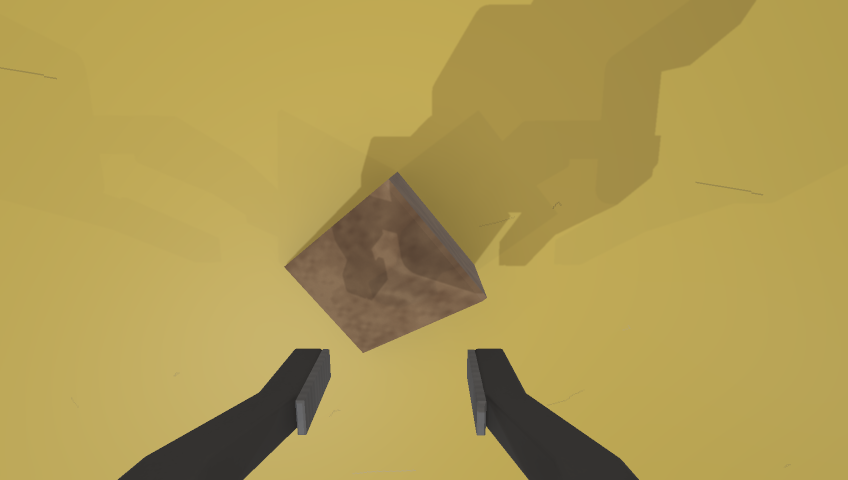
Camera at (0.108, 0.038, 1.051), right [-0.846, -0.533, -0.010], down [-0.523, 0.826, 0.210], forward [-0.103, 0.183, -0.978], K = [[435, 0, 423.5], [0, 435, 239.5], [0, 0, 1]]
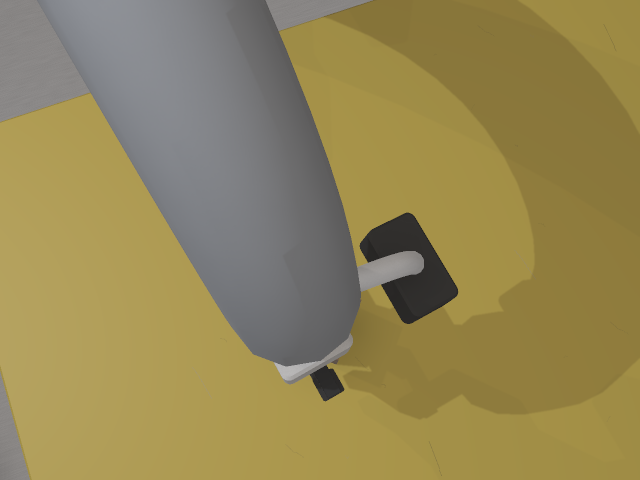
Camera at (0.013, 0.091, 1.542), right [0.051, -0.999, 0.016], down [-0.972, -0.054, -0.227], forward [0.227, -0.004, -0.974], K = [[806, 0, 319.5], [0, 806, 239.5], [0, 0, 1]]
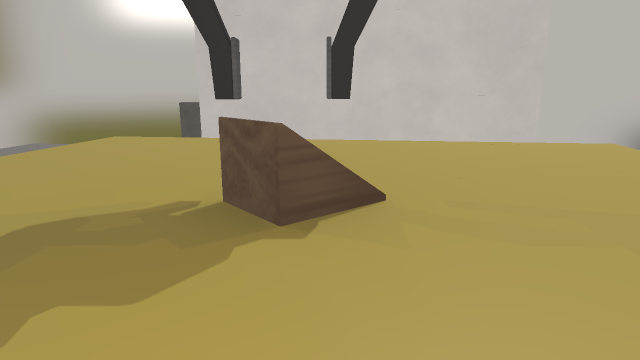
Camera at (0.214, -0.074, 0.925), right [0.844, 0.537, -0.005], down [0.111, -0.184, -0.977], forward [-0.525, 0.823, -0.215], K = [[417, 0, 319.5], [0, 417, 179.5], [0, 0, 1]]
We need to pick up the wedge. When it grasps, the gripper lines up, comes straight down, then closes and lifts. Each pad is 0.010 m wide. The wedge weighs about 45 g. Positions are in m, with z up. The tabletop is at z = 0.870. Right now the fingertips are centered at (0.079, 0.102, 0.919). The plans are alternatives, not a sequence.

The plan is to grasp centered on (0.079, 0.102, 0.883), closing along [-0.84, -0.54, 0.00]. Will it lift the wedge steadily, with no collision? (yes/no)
no

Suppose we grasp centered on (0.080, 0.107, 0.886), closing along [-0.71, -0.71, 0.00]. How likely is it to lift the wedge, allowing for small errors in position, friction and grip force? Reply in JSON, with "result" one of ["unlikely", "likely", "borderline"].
{"result": "unlikely"}

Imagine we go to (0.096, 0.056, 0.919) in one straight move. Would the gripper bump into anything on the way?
No.
